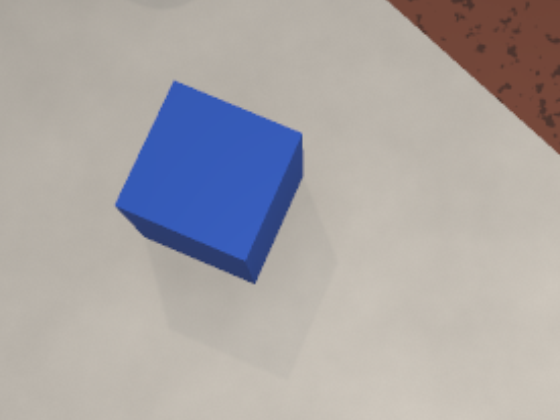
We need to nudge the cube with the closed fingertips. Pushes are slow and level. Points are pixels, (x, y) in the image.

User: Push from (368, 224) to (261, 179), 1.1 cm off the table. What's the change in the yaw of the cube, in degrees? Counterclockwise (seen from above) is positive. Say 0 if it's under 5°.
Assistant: 24
